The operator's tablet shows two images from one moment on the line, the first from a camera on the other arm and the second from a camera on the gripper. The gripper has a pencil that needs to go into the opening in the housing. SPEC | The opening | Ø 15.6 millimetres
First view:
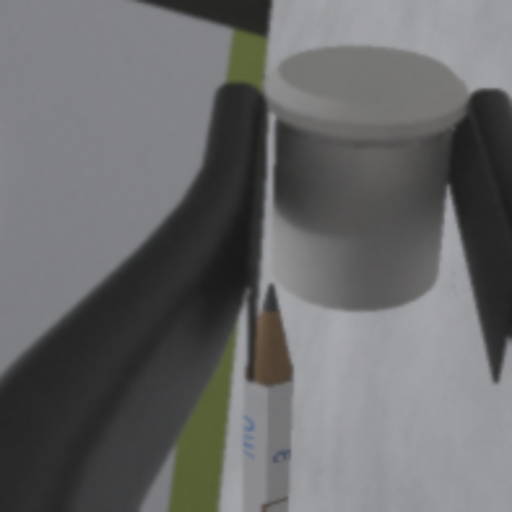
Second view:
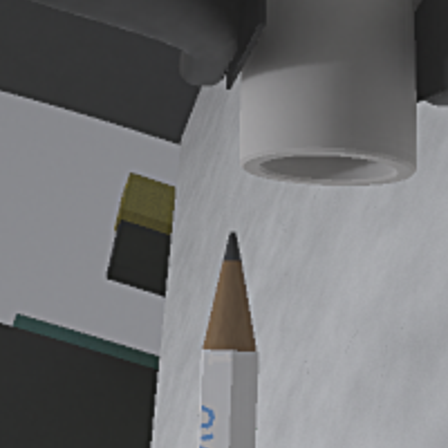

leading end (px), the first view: (271, 284)
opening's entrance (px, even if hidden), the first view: (354, 269)
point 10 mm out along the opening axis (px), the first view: (350, 333)
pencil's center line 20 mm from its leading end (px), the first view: (268, 399)
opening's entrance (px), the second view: (327, 170)
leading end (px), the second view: (233, 232)
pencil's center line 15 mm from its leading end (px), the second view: (229, 352)
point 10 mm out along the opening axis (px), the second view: (326, 253)
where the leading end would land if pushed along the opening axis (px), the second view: (234, 176)
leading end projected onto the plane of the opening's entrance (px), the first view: (272, 239)
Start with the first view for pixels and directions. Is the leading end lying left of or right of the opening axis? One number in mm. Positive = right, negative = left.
-10.6
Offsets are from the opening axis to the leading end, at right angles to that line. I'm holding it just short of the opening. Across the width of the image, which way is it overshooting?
To the left.
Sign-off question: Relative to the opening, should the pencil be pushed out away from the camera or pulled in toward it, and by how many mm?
In toward the camera, 6.9 mm
